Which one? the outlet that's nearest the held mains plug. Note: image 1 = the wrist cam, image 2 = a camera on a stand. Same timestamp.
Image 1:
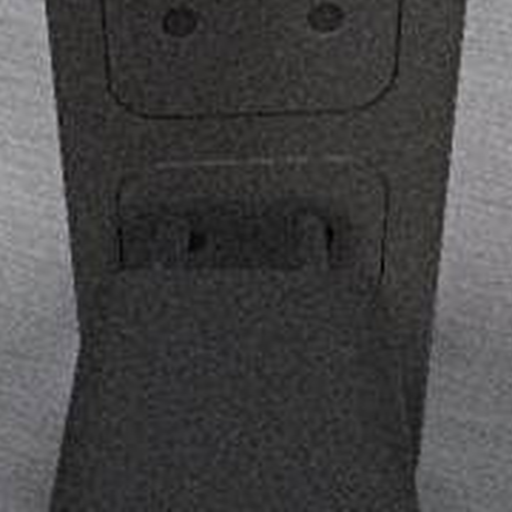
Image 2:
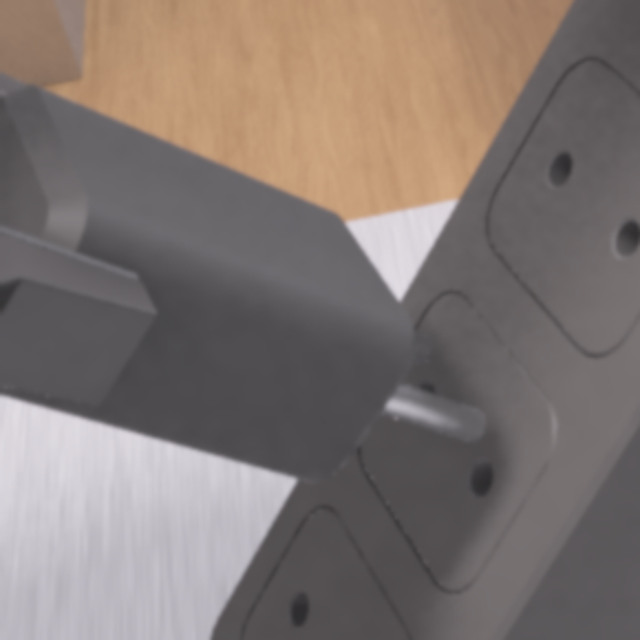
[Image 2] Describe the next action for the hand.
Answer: Swing the held mains plug's rear end 5° down in the image, pivoting on its tip. Move the held mains plug 6.6 mm down in the image and 1.4 mm away from the camera. Then slide it straight in.

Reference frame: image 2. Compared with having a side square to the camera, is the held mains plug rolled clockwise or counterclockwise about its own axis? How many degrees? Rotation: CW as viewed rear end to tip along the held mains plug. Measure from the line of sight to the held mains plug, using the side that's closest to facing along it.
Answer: 23° clockwise
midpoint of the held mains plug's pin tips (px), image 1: (241, 225)
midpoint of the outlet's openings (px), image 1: (253, 242)
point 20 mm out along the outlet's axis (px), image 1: (260, 363)
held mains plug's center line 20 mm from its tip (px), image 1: (239, 340)
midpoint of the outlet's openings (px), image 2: (450, 437)
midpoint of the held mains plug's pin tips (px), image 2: (450, 387)
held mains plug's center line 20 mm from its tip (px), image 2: (331, 345)
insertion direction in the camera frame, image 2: [0.68, 0.22, 0.70]
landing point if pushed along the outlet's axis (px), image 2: (467, 391)
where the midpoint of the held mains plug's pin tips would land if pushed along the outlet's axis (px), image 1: (240, 209)
